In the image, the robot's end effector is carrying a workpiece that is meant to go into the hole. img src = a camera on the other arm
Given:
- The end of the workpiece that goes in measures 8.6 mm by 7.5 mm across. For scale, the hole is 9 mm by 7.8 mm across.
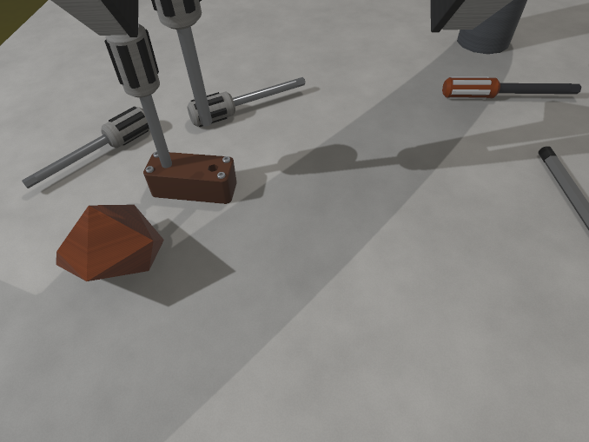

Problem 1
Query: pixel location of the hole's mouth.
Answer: (213, 168)
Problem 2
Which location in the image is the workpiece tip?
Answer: (206, 122)
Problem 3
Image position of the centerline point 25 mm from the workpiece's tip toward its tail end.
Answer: (200, 96)
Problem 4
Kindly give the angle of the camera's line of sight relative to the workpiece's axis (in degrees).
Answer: 47°
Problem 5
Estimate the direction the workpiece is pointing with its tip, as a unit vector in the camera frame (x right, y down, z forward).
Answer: [0.07, 0.57, 0.82]
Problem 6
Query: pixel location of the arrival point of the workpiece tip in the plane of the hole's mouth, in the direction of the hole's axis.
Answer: (214, 163)
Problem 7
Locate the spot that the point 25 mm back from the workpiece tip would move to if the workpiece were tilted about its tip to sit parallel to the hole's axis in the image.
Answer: (201, 93)
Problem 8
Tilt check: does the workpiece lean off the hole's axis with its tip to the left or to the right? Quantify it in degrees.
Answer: Right, 2°
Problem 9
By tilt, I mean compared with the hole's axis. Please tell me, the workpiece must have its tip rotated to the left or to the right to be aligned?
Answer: To the left.
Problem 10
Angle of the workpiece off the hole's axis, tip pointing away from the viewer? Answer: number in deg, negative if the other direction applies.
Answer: 6
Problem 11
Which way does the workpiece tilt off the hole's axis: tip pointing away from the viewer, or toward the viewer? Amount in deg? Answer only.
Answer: Away, 6°
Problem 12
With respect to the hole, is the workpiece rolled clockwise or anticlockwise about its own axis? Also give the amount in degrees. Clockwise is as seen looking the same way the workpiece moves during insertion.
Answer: Hard to tell from this view: somewhere between 36° clockwise and 4° clockwise. A closer look or another angle would help.
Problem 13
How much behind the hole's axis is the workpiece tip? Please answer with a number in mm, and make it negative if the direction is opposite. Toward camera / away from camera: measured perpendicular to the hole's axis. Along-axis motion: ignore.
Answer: 4.8
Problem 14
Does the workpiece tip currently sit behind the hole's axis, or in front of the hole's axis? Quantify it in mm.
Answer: Behind, 4.8 mm
